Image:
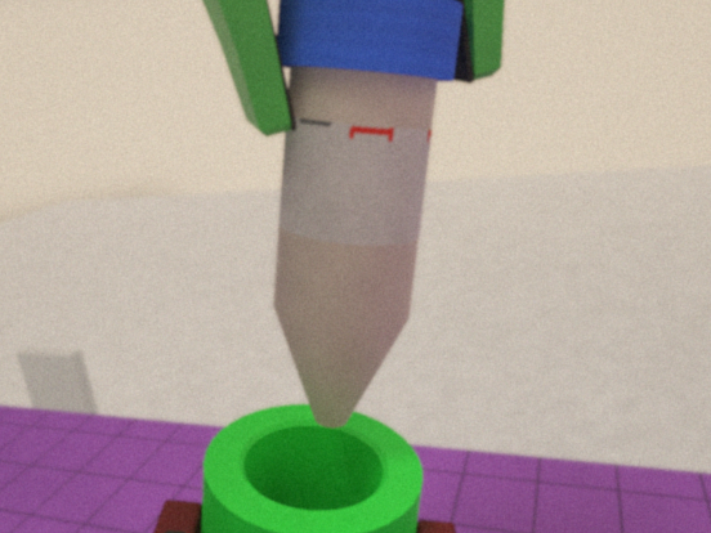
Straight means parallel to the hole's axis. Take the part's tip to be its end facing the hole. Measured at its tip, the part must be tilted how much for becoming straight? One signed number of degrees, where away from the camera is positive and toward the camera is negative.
+3°

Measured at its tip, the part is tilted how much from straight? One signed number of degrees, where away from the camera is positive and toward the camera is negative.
-3°

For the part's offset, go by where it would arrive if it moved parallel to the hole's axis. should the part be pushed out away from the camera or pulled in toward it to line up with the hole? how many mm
pulled in toward the camera, 3 mm

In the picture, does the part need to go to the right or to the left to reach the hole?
It needs to go to the left.

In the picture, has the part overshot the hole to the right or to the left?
It has overshot to the right.
